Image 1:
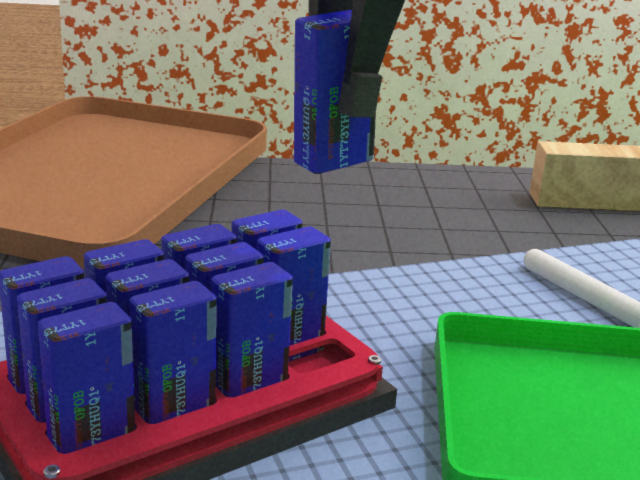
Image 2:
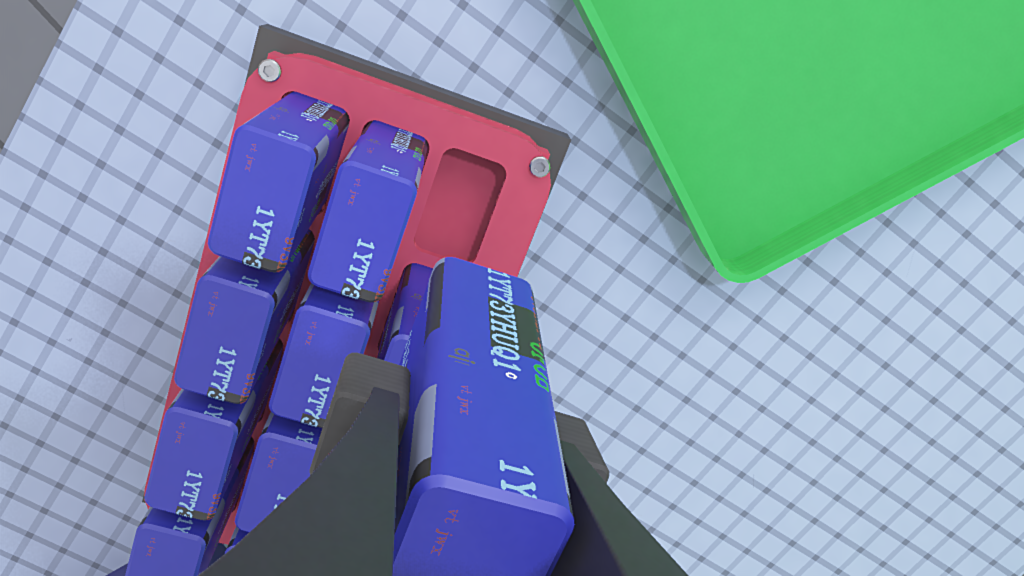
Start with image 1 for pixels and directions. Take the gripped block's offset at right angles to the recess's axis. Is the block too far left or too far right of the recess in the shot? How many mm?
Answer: Right, 1.6 mm
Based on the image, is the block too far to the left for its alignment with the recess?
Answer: No
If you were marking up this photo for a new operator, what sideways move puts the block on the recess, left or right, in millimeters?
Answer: Left, 1.6 mm
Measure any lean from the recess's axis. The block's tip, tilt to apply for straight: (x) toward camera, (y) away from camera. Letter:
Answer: x
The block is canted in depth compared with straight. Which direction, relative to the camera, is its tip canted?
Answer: Away from the camera
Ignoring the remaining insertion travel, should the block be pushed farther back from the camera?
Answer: No.
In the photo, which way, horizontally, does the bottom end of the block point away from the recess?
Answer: Right
